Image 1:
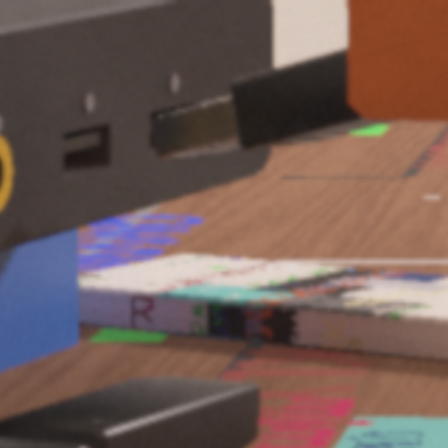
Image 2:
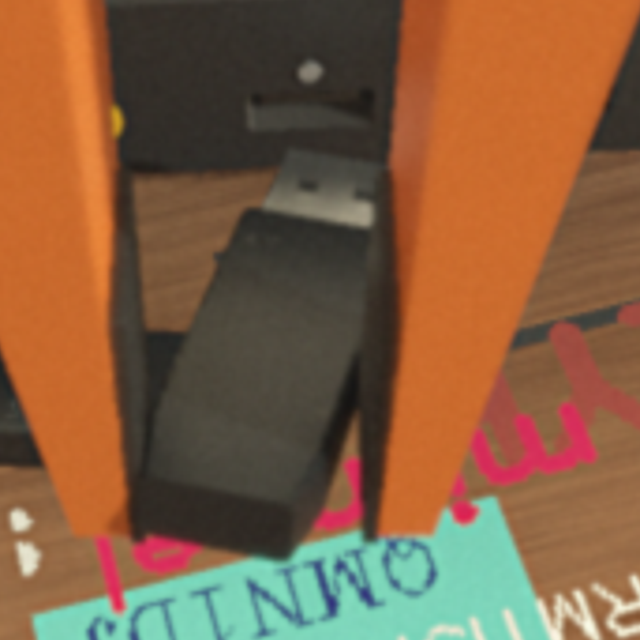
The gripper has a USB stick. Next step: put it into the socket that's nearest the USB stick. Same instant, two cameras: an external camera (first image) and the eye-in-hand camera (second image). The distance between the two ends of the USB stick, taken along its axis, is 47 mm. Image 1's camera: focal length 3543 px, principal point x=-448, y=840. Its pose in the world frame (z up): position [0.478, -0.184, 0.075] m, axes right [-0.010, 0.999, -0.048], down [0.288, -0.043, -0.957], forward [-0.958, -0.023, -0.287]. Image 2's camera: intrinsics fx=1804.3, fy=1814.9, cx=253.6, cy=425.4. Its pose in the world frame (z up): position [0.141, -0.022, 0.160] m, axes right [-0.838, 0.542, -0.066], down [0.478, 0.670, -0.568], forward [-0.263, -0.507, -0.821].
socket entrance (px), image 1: x=87, y=150
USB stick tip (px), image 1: x=185, y=135
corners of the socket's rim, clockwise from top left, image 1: x=62, y=134, x=110, y=122, x=110, y=166, x=62, y=179
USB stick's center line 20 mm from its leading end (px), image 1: x=331, y=96
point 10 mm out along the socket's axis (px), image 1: x=169, y=152
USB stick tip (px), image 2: x=347, y=177
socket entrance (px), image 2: x=311, y=109
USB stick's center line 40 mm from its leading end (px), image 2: x=239, y=457
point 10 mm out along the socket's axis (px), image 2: x=313, y=186
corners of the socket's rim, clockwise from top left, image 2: x=246, y=94, x=374, y=88, x=375, y=124, x=249, y=130
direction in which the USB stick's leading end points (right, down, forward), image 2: [0.25, -0.64, 0.72]
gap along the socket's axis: 10 mm
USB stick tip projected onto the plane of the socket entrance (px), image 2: x=344, y=97
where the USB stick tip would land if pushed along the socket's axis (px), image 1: x=99, y=134
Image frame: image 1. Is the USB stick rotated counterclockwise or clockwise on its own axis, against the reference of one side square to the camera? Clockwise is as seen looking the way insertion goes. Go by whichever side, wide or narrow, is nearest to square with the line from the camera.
clockwise
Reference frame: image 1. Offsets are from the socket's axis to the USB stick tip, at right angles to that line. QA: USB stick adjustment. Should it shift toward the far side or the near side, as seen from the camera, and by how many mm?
Near side, 3 mm
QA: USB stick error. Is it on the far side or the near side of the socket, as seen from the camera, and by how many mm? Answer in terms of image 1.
Far side, 3 mm
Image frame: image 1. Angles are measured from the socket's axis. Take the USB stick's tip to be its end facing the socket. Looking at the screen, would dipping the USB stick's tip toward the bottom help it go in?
No
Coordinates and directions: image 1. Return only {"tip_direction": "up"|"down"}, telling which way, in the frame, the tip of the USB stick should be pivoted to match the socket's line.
{"tip_direction": "up"}
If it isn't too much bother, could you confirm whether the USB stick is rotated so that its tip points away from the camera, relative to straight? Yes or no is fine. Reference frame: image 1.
Yes
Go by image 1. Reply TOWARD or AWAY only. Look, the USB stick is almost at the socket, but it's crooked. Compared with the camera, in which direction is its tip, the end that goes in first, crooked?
AWAY
